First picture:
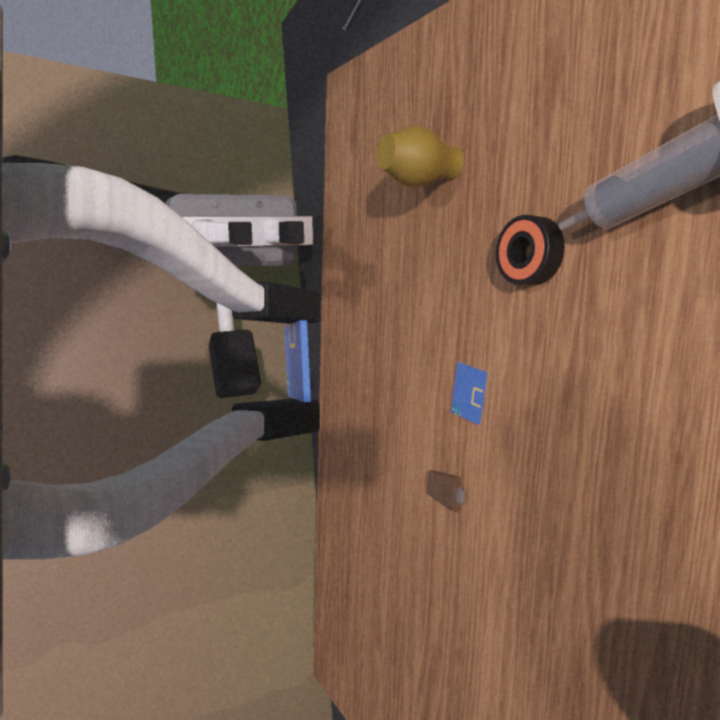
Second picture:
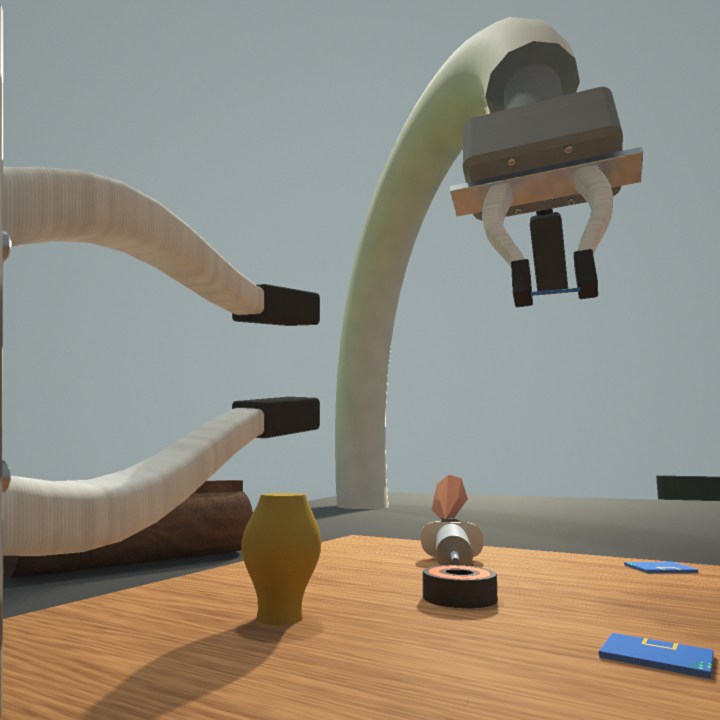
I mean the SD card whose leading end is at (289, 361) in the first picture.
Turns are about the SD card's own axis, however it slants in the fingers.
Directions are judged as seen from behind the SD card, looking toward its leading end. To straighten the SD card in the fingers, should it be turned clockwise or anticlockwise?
Clockwise

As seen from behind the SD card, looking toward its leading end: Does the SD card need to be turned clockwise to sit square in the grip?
Yes
